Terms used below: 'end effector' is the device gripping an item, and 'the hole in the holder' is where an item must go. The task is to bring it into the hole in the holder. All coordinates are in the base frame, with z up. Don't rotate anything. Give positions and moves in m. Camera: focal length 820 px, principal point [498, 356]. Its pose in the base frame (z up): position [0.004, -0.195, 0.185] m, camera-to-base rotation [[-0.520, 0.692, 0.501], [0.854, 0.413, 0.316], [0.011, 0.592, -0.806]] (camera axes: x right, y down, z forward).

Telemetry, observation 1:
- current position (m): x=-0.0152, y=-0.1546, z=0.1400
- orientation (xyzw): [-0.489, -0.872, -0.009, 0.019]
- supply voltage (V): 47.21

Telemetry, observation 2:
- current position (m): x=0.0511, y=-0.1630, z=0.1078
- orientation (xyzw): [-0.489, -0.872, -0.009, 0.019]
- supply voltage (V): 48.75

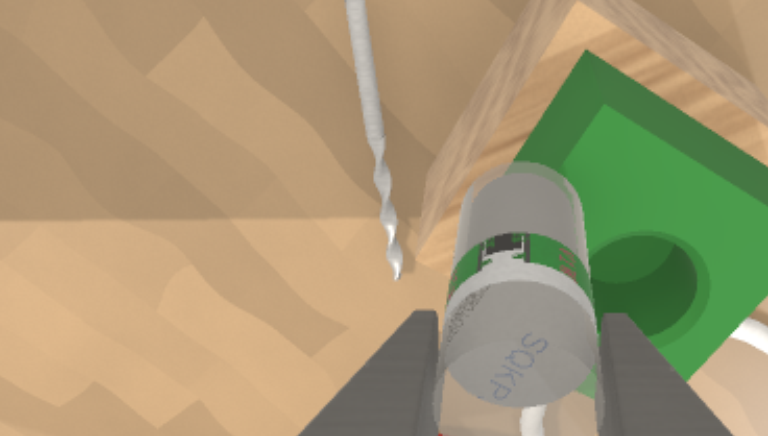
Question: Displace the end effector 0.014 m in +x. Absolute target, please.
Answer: x=0.0651, y=-0.1630, z=0.1078
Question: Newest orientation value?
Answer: [-0.489, -0.872, -0.009, 0.019]
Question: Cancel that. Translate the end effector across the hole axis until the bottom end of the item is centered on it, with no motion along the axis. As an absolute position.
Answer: x=0.0540, y=-0.1382, z=0.1078
